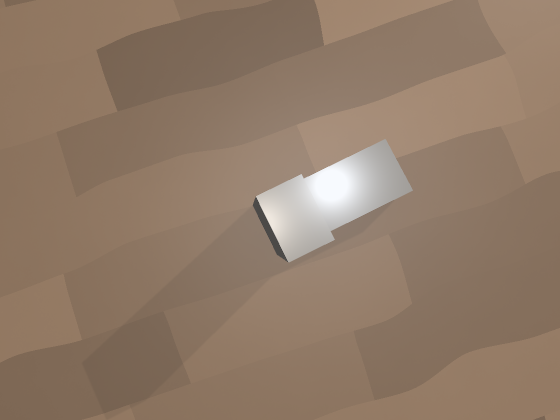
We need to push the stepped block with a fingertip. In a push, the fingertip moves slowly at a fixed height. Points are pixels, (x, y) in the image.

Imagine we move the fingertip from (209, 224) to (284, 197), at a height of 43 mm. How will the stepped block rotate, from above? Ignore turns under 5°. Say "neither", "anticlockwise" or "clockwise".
clockwise
